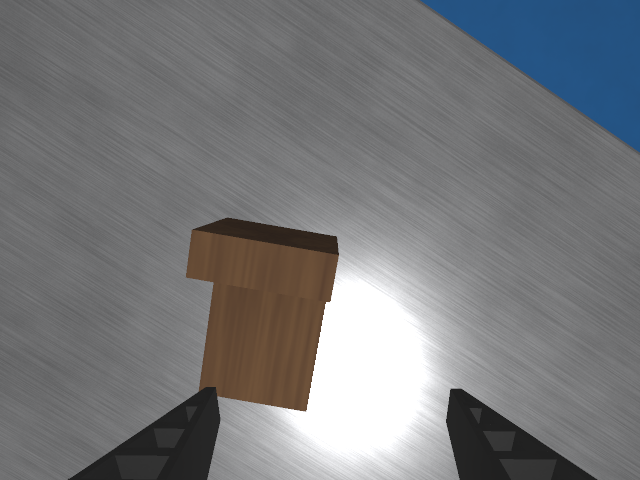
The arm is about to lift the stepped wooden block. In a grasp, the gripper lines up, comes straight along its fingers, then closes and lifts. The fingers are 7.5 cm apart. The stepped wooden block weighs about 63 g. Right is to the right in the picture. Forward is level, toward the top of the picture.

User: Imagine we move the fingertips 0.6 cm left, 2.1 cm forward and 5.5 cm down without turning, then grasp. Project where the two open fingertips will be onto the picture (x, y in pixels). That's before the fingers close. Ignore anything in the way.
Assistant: (236, 295) and (402, 295)

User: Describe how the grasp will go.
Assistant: A finger catches its edge, and pushes it aside.

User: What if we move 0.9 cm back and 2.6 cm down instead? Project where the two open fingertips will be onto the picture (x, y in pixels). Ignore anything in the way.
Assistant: (237, 389) and (428, 390)
